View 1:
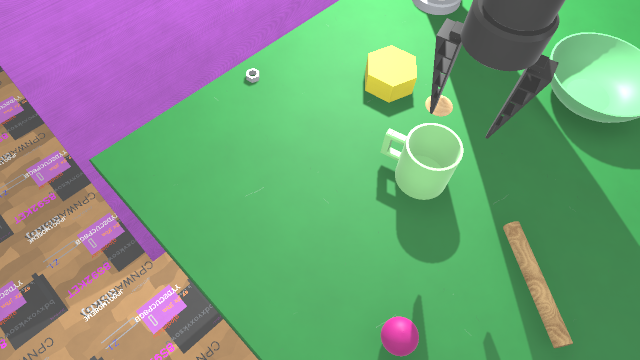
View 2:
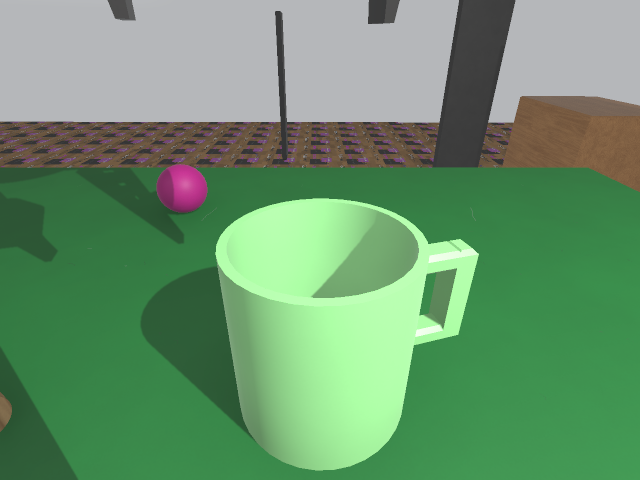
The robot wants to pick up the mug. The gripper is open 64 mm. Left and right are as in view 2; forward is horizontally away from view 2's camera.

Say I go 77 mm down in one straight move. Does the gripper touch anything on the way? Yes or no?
No
